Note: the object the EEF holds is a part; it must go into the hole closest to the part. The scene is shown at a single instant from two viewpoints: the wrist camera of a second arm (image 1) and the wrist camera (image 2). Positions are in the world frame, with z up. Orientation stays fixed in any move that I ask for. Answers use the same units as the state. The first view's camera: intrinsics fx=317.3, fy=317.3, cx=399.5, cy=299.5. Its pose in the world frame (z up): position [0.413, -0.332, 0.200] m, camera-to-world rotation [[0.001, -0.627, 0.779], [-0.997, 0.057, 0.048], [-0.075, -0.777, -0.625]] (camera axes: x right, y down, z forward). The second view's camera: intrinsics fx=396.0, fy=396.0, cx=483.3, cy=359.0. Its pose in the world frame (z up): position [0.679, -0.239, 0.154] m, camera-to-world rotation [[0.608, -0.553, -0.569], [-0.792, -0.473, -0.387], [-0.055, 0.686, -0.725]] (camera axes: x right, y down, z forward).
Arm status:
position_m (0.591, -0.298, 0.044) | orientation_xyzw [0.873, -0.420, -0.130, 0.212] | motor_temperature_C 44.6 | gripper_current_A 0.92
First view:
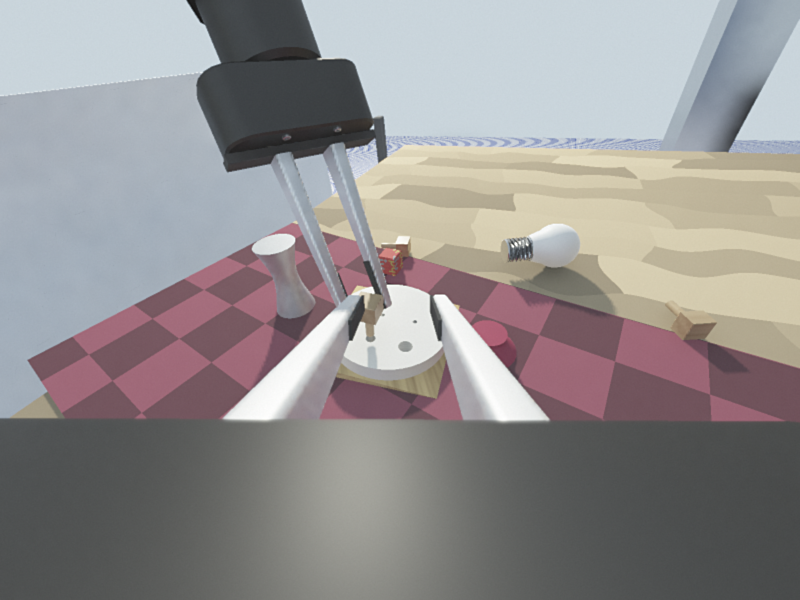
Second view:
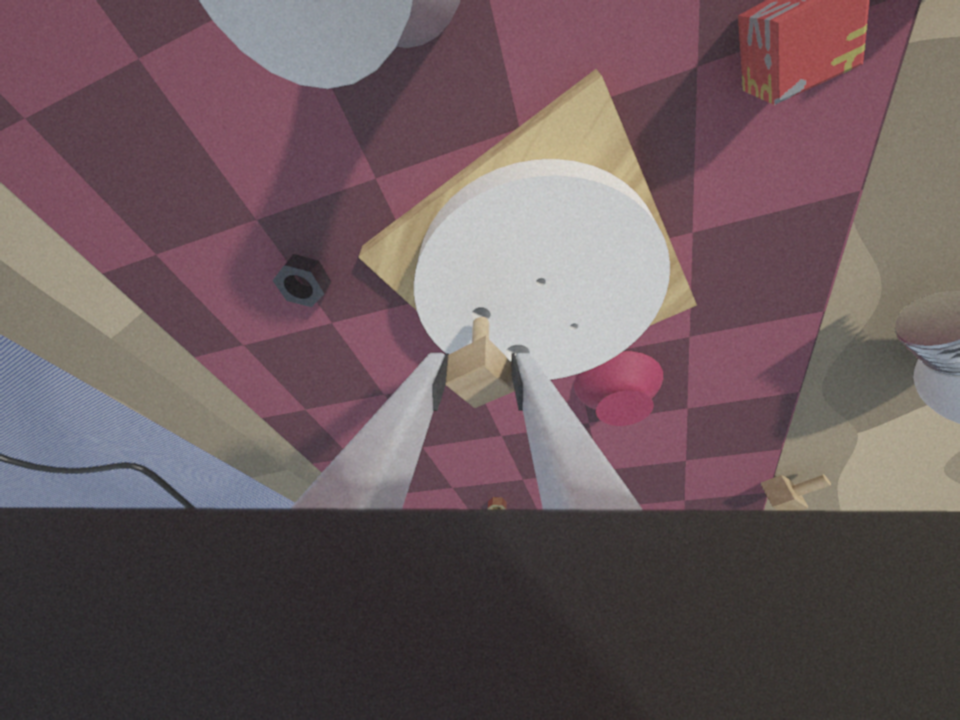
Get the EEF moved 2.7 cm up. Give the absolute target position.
(0.591, -0.298, 0.071)
